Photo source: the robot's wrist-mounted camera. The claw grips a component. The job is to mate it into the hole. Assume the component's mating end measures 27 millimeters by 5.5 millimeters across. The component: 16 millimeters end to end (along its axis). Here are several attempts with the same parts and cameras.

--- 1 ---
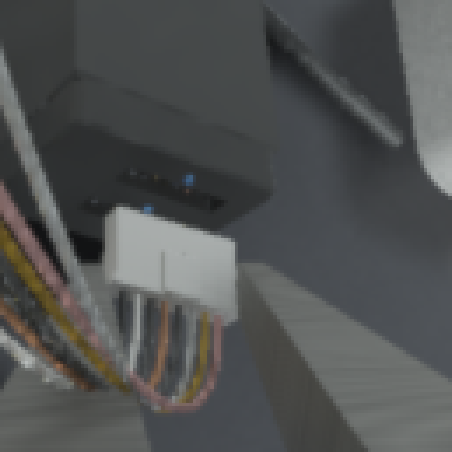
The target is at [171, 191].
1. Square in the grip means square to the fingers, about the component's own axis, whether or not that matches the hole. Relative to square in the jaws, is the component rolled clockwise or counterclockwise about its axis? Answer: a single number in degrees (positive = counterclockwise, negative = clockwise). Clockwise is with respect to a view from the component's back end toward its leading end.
-25
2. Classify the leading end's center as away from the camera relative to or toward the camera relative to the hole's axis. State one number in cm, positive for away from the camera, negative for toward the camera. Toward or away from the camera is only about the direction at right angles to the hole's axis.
-1.38
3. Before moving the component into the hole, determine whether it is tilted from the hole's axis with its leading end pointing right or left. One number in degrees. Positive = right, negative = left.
3
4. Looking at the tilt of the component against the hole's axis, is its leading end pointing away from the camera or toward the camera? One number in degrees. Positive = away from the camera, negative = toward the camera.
2
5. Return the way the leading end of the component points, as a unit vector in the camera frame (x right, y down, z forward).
[0.06, -0.88, 0.47]

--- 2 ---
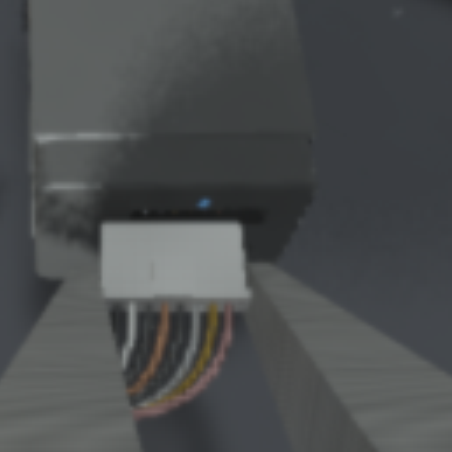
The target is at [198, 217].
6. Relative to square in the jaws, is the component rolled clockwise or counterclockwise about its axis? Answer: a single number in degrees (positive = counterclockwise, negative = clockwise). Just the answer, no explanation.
4
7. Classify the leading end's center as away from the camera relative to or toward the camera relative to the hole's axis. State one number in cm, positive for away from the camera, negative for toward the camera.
-0.20
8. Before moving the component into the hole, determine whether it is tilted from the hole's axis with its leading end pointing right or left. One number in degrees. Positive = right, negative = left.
3
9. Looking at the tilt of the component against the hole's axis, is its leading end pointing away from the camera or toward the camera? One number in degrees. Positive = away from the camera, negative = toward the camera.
1
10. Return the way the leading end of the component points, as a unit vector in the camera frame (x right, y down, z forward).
[0.03, -0.89, 0.46]

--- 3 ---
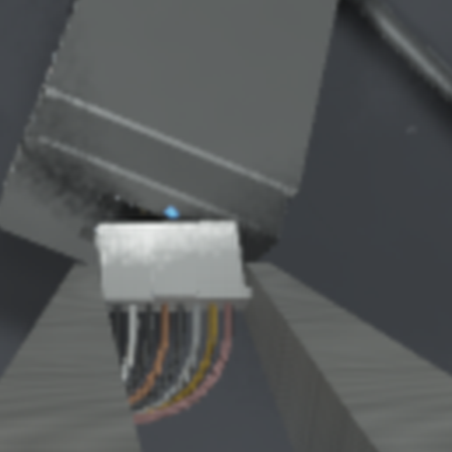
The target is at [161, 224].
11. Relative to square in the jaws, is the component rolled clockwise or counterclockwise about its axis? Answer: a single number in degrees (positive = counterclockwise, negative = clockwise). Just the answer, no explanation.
0
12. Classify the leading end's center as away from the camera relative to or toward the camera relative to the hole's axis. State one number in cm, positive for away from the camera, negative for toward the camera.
-0.57
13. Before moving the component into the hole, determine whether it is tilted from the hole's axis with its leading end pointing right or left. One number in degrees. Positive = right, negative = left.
-18
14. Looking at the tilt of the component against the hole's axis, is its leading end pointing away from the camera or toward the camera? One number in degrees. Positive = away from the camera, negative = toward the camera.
-2
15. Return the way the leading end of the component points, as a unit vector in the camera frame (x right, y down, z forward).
[-0.02, -0.89, 0.45]

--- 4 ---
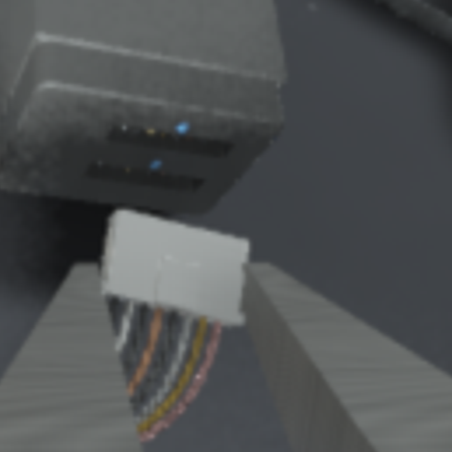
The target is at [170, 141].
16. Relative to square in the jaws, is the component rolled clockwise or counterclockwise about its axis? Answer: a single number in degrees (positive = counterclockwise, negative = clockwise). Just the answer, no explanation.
-12
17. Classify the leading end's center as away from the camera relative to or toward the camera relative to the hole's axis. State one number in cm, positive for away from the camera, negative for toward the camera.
-0.38
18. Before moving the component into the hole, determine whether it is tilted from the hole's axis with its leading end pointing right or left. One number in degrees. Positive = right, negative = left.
15
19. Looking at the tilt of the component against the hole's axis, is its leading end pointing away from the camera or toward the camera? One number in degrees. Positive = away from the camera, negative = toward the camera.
-12
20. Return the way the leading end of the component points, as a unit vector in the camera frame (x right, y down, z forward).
[0.19, -0.96, 0.21]

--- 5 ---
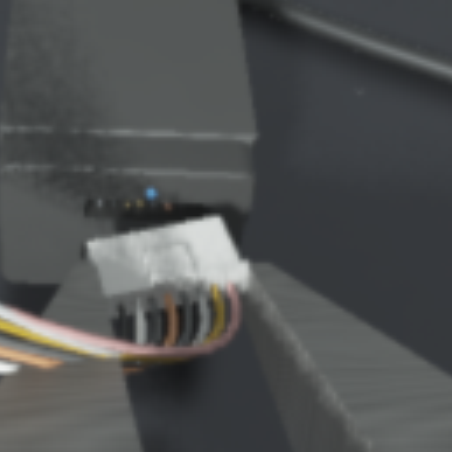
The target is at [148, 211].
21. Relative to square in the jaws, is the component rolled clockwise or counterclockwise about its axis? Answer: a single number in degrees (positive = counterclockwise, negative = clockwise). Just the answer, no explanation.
7
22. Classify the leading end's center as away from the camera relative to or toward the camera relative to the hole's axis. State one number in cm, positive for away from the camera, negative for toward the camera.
-0.60
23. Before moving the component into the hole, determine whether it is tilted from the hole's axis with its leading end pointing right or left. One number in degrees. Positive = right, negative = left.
-12
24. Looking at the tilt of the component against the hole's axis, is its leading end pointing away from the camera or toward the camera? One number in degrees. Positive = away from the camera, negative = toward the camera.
8
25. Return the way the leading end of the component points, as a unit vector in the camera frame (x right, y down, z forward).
[-0.14, -0.66, 0.74]

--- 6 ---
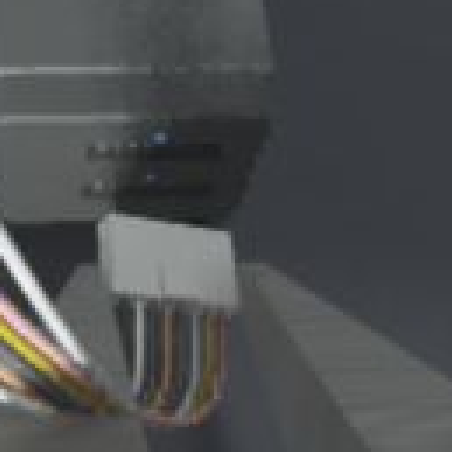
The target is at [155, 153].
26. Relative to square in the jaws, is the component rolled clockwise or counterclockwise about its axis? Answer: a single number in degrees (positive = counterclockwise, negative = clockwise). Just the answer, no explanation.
-22
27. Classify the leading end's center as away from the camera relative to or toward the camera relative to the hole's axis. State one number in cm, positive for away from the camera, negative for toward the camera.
0.57
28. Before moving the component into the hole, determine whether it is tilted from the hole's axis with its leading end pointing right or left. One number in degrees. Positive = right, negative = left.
-1
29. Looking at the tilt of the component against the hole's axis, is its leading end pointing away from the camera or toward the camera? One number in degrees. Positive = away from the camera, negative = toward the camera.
-2
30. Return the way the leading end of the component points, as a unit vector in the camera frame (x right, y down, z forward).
[-0.04, -0.91, 0.42]

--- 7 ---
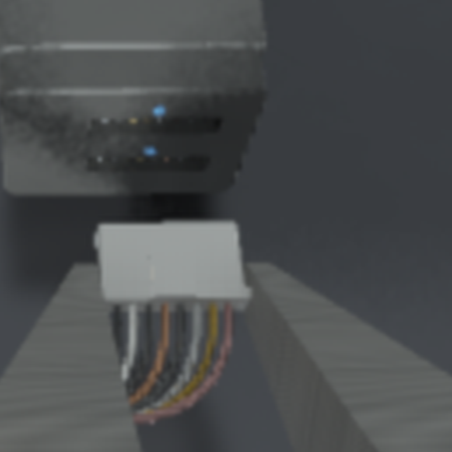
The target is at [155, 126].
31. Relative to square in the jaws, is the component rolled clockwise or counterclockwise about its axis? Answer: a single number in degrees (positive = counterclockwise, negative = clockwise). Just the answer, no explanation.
0
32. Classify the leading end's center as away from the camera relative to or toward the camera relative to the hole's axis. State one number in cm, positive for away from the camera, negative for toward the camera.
0.00
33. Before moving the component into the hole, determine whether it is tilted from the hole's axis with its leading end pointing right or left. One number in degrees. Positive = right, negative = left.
0
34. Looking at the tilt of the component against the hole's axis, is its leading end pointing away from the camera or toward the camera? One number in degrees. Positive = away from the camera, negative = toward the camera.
0
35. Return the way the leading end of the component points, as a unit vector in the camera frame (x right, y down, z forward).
[-0.02, -0.89, 0.45]

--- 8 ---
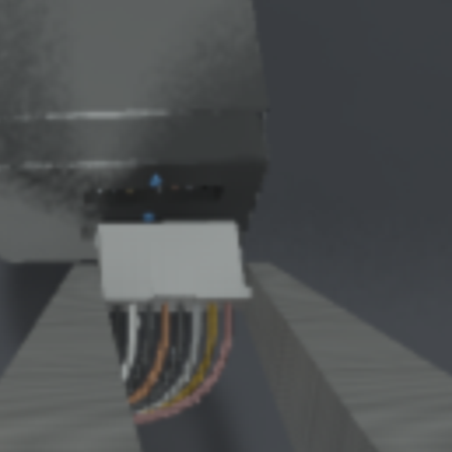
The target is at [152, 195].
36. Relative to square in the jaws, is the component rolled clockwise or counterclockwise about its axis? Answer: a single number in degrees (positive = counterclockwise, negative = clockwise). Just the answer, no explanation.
0
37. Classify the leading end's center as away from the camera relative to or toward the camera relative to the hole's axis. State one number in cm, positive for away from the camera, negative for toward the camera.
0.26
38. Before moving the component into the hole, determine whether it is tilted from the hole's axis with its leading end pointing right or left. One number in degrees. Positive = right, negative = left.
0
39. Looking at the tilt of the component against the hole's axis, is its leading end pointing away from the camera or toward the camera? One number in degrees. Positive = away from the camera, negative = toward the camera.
0
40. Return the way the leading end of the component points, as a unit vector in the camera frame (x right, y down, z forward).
[-0.02, -0.89, 0.45]
